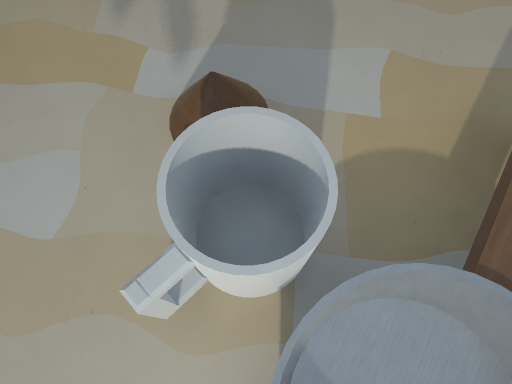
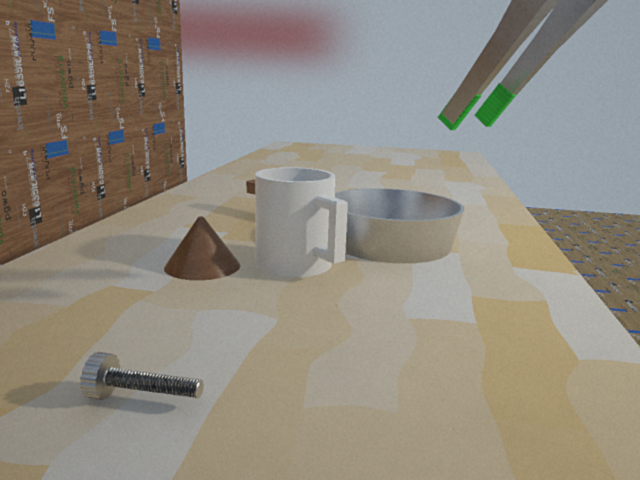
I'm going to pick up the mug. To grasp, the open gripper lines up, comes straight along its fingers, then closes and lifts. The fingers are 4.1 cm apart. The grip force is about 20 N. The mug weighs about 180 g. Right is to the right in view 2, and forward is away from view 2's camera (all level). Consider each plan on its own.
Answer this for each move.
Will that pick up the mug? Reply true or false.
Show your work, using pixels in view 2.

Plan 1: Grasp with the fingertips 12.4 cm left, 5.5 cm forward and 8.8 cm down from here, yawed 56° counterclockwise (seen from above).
Open fingertips: (283, 213) and (290, 226)
Their height above the table: 5.2 cm
Way in: clear.
The fingers overlap it by 4.2 cm from their tips.
Width at the pads: 0.8 cm
Once gripped, the pads press on it about 20° from head-on.
Weight: about 180 g
Center of mass: (298, 227)
The pads can hold that.
Answer: true

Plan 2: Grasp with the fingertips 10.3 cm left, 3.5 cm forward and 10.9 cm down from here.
Open fingertips: (292, 257) and (328, 246)
Their height above the table: 3.1 cm
Way in: a finger hits the mug at (343, 217).
Answer: false

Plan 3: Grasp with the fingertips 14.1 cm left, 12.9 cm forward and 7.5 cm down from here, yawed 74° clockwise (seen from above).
Open fingertips: (256, 182) and (292, 187)
Their height above the table: 6.6 cm
Way in: clear.
The fingers overlap it by 2.6 cm from their tips.
Width at the pads: 0.9 cm
Once gripped, the pads press on it about 15° from head-on.
Weight: about 180 g
Center of mass: (298, 227)
The pads can hold that.
Answer: true
